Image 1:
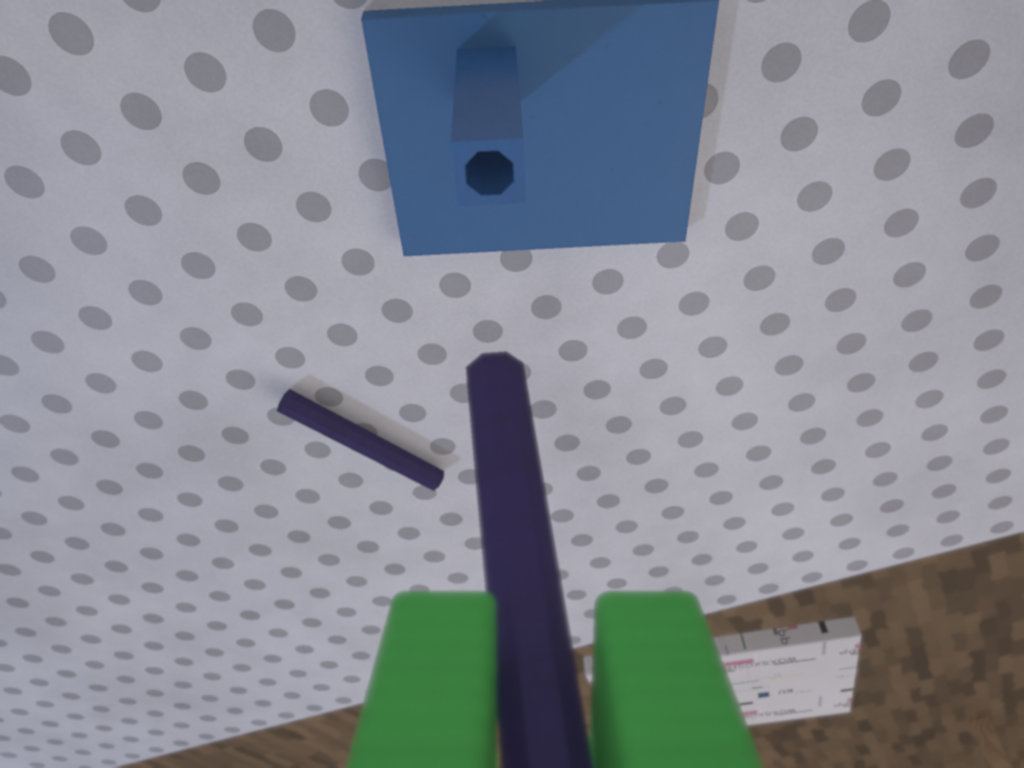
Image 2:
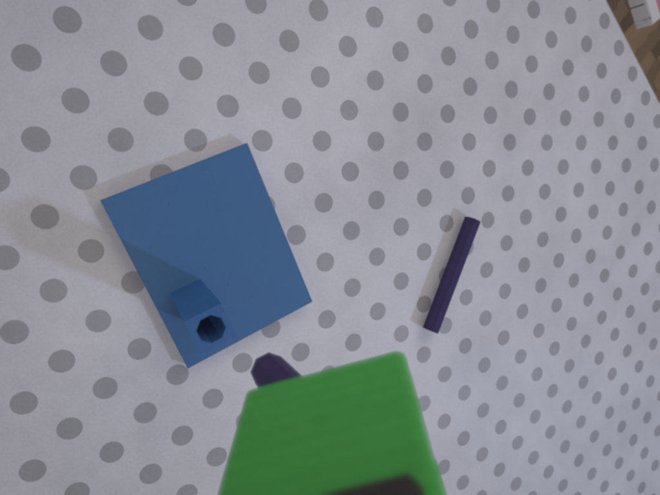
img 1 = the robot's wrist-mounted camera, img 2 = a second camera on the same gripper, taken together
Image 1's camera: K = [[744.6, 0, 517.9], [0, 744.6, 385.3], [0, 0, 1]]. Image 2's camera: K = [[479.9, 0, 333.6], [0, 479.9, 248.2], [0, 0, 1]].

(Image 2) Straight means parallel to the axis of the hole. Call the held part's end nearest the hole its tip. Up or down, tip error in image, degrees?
Down 4°
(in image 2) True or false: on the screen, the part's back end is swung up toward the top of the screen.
True
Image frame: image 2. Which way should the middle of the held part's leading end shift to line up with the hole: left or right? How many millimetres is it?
5.2 mm left
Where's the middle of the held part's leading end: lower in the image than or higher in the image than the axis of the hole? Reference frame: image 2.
higher
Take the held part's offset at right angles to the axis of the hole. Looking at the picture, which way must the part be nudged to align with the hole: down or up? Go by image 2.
Down
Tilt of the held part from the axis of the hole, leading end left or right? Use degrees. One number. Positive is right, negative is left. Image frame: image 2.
+2
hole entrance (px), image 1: (489, 173)
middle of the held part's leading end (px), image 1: (494, 373)
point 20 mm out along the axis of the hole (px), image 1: (490, 239)
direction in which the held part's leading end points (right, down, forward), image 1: [-0.11, -0.70, 0.71]
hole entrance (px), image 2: (211, 329)
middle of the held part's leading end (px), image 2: (268, 370)
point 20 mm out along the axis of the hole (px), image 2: (224, 349)
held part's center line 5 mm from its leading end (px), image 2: (274, 376)
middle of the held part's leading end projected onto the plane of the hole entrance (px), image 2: (227, 320)
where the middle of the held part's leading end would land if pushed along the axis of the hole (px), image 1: (492, 202)
